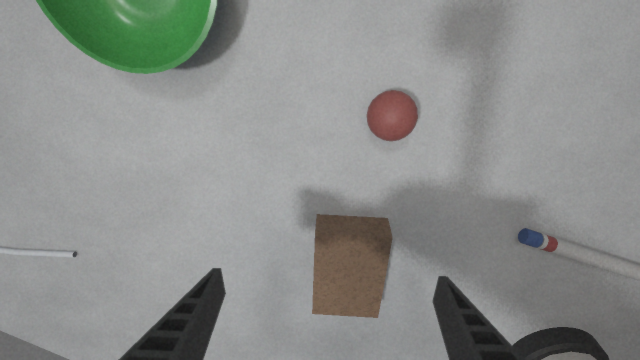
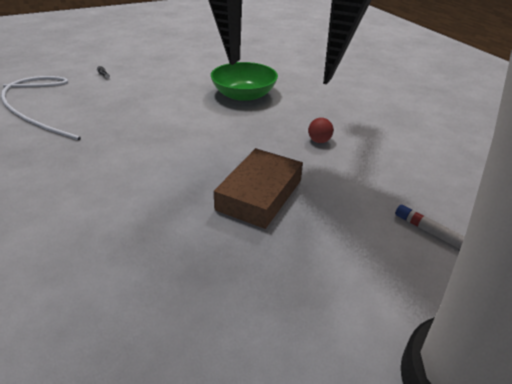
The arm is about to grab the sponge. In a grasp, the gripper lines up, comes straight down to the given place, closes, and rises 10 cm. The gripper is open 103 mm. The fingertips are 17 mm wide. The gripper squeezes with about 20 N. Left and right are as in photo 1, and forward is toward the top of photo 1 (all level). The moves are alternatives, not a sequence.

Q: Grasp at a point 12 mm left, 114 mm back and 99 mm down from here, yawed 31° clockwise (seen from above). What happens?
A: It slips out as the fingers close.

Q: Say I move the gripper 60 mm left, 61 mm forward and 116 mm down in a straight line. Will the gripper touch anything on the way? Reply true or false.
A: true

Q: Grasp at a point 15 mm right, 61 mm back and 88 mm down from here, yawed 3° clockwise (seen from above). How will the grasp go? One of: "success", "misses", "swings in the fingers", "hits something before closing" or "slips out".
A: success

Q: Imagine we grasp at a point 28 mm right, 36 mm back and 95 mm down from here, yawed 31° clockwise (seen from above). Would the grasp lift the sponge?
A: No

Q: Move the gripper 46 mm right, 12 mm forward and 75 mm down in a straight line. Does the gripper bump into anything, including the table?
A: No

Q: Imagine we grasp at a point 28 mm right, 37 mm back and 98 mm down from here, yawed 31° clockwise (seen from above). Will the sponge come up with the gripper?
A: No.

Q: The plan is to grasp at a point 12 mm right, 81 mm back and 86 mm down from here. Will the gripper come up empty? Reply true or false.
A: false

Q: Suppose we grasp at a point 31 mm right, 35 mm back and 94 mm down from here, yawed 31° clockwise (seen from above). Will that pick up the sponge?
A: No

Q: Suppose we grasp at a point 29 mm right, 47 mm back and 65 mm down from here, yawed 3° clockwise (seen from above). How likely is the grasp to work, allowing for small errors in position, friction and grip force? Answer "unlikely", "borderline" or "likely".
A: unlikely

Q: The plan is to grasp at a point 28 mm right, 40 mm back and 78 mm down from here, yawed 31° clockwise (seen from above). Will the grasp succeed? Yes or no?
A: No

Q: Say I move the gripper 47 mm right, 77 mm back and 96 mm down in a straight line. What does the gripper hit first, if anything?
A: The sponge

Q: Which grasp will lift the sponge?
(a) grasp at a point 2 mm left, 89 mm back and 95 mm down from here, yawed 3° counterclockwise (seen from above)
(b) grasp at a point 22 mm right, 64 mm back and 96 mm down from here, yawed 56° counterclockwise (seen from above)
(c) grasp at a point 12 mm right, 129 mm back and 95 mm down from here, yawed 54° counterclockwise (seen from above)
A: (a)
